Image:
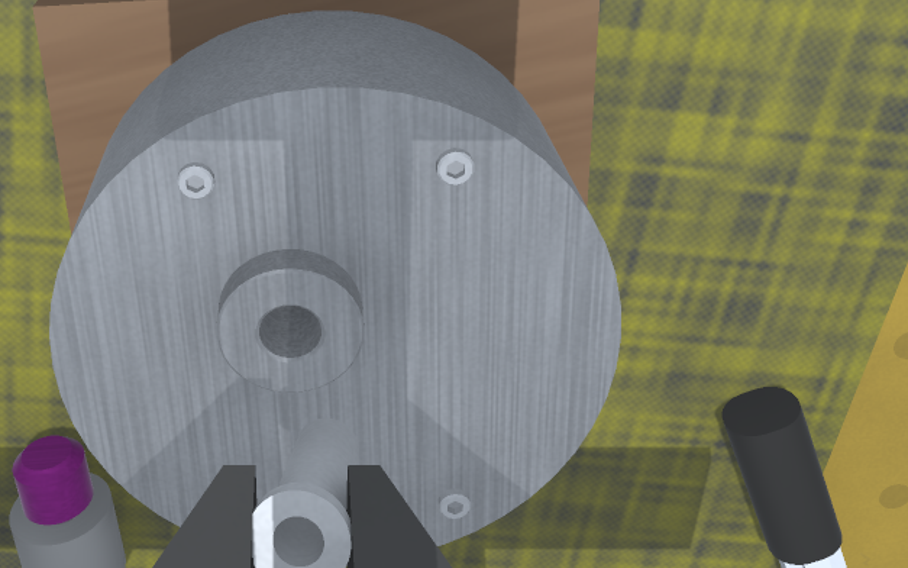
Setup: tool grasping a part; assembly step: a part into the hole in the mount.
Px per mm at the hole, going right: 7.1
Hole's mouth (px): (290, 334)
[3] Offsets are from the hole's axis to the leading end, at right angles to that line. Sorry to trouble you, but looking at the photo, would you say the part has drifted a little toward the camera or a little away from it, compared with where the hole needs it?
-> away
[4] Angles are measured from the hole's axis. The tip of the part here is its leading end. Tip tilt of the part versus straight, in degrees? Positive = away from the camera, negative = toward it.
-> +19°
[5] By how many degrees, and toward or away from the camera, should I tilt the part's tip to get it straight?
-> 19 degrees, toward the camera.
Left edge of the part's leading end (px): (296, 447)
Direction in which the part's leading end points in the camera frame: [0.15, -0.08, 0.99]
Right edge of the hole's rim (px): (321, 333)
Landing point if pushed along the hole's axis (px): (324, 366)
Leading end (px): (327, 449)
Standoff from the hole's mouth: 17.3 mm
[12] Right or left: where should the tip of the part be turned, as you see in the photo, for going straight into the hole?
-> left
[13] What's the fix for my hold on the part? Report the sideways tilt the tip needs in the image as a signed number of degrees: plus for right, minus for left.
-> -8°
